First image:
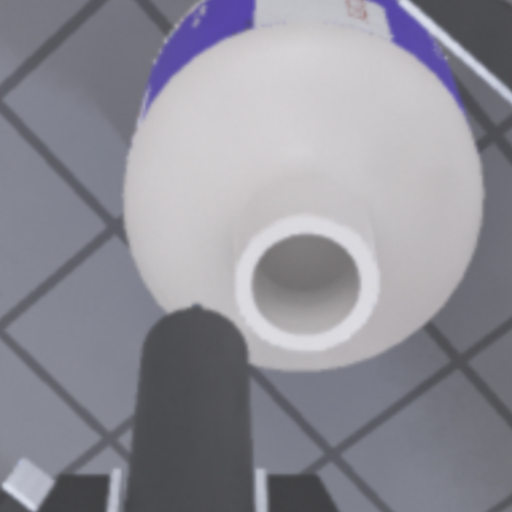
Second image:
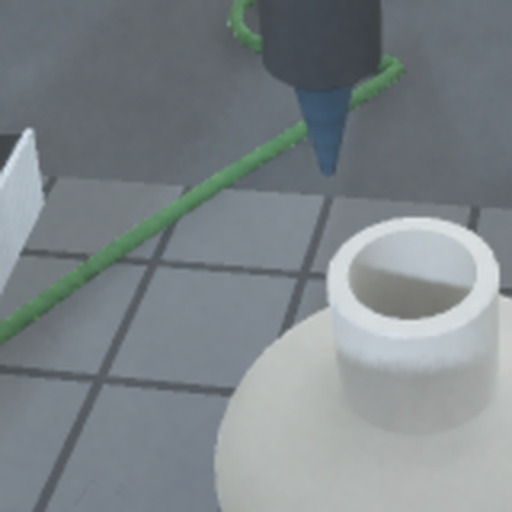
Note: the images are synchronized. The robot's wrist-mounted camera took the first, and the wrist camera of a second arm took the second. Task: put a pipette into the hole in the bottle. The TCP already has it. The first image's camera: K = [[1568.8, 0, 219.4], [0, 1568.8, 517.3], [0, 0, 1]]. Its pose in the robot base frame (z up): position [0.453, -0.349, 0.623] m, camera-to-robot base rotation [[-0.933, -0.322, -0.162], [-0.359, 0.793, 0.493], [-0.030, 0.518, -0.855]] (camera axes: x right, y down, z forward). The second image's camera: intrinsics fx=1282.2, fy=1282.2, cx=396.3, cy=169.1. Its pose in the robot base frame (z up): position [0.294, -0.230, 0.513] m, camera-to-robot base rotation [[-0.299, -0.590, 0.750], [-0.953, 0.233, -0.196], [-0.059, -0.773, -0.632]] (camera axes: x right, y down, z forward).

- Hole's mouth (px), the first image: (305,285)
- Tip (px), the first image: (196,308)
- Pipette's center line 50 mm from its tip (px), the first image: (191,454)
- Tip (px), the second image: (328,172)
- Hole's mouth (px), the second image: (412,272)
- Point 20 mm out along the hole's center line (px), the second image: (403,154)
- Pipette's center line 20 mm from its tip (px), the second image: (322,50)
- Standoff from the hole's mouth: 8 mm
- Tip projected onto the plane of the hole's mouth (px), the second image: (333,213)
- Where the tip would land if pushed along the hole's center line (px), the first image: (198,288)
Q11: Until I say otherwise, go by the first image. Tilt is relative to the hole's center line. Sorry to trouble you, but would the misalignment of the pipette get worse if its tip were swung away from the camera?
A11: Yes
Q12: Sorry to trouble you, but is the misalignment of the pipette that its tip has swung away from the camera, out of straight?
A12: Yes
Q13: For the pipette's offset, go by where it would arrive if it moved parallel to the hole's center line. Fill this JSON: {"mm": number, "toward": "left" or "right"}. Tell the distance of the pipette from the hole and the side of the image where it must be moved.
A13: {"mm": 17, "toward": "right"}
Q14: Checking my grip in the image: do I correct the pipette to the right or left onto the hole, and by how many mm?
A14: Right, 17 mm
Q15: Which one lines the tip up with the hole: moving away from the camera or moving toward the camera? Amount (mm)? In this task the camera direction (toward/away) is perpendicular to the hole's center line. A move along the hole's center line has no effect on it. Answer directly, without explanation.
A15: Toward, 1 mm
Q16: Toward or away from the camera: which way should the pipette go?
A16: Toward the camera
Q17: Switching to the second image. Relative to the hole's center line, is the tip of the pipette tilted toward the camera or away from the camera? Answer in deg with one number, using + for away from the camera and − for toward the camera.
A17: 0
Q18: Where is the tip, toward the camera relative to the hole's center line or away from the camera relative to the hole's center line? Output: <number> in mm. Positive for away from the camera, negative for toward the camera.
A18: 13
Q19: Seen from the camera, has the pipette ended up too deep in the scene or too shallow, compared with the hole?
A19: Too deep
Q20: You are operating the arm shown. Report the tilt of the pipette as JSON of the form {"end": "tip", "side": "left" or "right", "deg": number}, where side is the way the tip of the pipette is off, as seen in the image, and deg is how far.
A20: {"end": "tip", "side": "left", "deg": 3}
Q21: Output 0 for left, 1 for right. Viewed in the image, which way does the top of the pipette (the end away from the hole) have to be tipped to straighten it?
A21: 0
